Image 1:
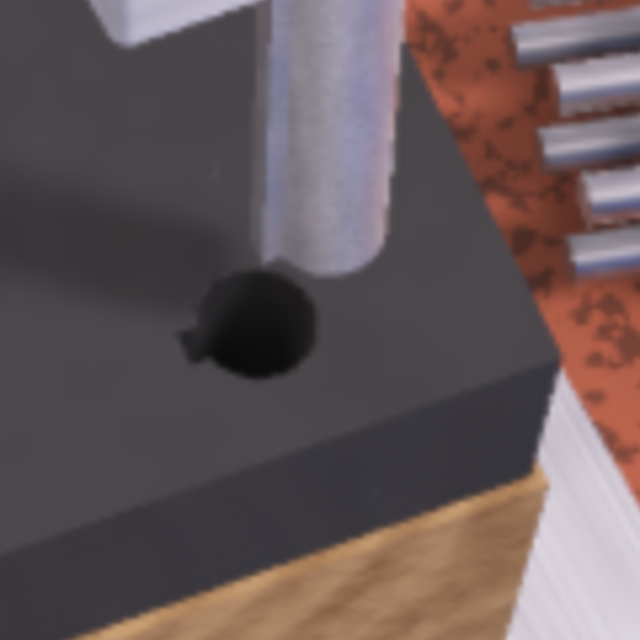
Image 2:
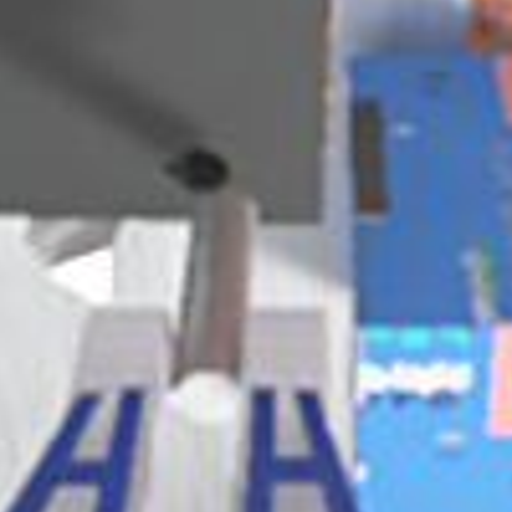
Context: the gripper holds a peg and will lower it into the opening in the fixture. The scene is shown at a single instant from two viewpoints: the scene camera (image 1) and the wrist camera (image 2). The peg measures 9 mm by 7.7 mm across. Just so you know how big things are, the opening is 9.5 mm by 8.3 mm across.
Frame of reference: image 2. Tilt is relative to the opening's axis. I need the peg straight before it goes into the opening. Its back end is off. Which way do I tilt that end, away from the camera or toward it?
Away from the camera.
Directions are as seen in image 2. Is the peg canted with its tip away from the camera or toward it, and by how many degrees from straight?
Tip away from the camera, 5°
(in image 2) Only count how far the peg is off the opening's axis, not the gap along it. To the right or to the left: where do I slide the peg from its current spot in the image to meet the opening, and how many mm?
To the left, 4.7 mm
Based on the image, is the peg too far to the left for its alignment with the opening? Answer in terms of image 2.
No
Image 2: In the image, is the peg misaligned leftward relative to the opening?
No
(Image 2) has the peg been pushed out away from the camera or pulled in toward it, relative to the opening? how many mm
pulled in toward the camera, 1.0 mm
